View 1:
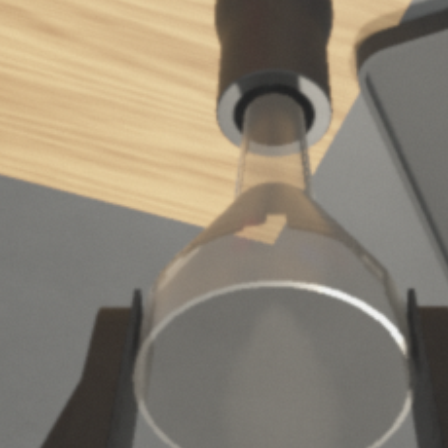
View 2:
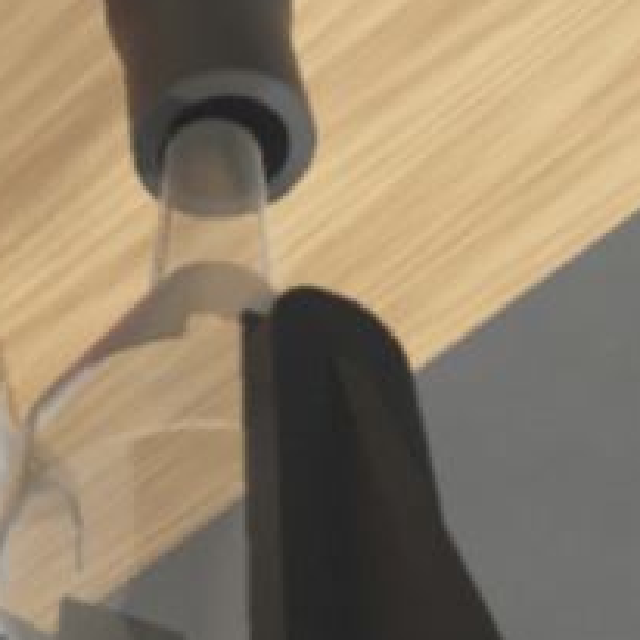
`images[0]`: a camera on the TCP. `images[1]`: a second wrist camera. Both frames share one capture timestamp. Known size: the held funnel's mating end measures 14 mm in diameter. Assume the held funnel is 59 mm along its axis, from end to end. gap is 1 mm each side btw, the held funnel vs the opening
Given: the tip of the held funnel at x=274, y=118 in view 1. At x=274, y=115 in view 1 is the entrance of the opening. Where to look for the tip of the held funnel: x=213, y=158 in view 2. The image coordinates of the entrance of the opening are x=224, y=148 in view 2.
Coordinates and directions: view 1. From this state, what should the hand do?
Swing the held funnel's tail end 7° farther from the camera, pivoting on its tip. Shift the held funnel 1.9 mm farther from the camera. Then guide it straight in.
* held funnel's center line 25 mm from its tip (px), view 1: x=274, y=209
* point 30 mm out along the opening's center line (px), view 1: x=274, y=240
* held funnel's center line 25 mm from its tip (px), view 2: x=213, y=303
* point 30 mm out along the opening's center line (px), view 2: x=257, y=332
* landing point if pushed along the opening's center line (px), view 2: x=210, y=144
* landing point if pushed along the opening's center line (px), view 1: x=274, y=108
